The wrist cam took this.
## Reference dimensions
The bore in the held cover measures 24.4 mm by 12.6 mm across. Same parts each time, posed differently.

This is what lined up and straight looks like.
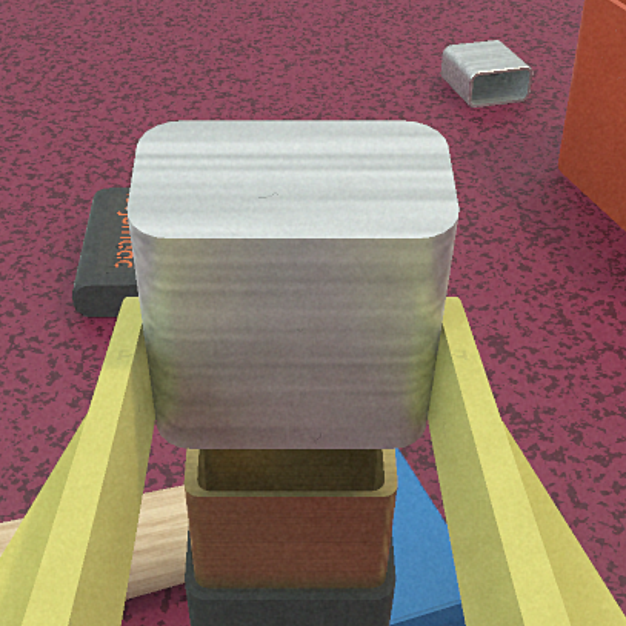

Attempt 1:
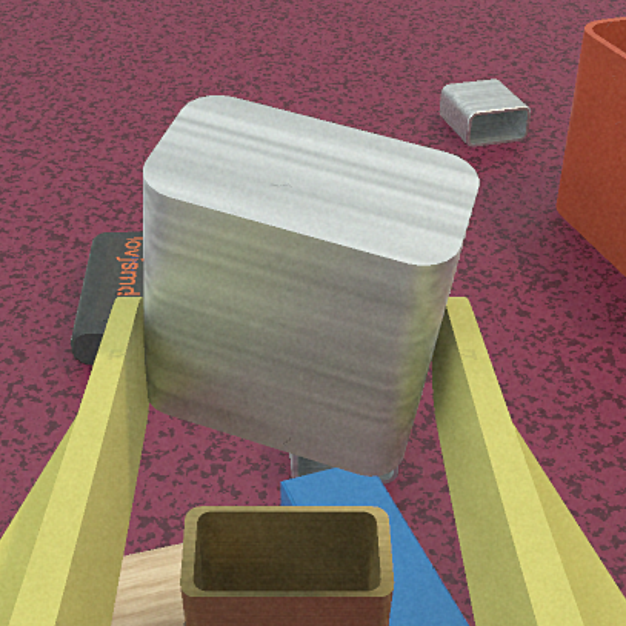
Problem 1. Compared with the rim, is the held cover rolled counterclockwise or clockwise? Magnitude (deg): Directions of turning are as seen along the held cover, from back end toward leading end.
18° clockwise
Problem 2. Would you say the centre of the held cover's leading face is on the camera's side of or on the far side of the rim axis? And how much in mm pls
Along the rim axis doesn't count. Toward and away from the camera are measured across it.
7.3 mm to the far side
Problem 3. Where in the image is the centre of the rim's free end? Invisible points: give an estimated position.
(287, 550)
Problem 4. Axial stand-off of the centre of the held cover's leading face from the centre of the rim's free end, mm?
18.9 mm
